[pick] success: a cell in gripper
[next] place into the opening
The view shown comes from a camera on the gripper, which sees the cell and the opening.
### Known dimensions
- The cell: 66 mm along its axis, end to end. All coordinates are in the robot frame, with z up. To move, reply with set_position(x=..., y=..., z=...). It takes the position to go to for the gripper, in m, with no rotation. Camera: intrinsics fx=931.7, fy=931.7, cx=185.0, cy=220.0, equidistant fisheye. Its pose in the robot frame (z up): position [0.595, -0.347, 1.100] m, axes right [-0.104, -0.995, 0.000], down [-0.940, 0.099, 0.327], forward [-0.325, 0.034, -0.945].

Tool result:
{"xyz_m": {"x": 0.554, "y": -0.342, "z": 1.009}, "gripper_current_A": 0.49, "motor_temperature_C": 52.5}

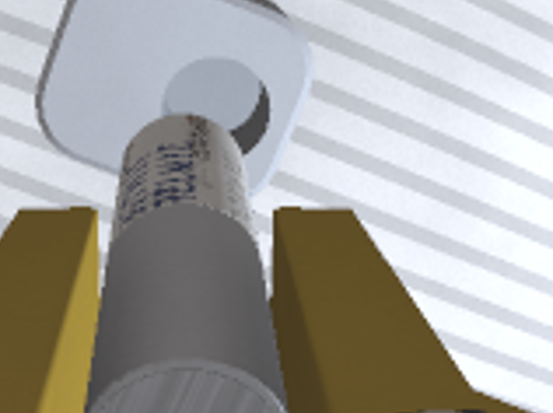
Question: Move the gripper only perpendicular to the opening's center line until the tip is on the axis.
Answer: set_position(x=0.554, y=-0.348, z=1.009)
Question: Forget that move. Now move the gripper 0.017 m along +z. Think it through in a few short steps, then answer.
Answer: Now at {"x": 0.554, "y": -0.342, "z": 1.009}
Move by {"x": 0.000, "y": 0.000, "z": 0.017}
x: 0.554 + 0.000 = 0.554
y: -0.342 + 0.000 = -0.342
z: 1.009 + 0.017 = 1.026
So: set_position(x=0.554, y=-0.342, z=1.026)
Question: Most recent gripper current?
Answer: 0.49 A
